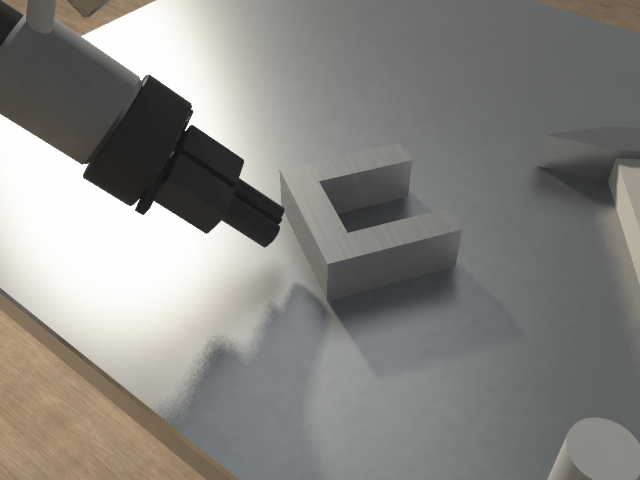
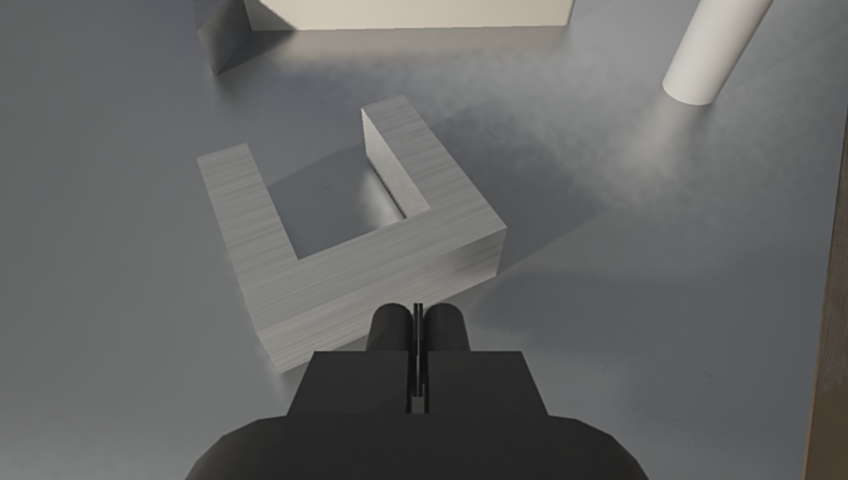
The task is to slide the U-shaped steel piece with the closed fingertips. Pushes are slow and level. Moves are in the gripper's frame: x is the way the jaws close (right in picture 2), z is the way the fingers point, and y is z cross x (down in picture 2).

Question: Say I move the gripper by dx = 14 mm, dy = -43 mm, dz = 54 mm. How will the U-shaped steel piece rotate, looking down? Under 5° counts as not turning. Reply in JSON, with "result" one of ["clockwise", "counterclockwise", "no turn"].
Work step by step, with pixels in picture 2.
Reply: The push goes from (418, 327) to (450, 179).
In picture 2, it goes mostly up.
The center of mass is at (355, 230). Projected to the push's height, it's at (352, 213).
The push's line passes right of the center of mass.
Pushing up, right of the center of mass, turns it counterclockwise.
Answer: {"result": "counterclockwise"}

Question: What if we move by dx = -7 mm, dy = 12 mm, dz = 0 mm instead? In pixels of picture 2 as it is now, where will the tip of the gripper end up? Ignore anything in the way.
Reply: (397, 361)
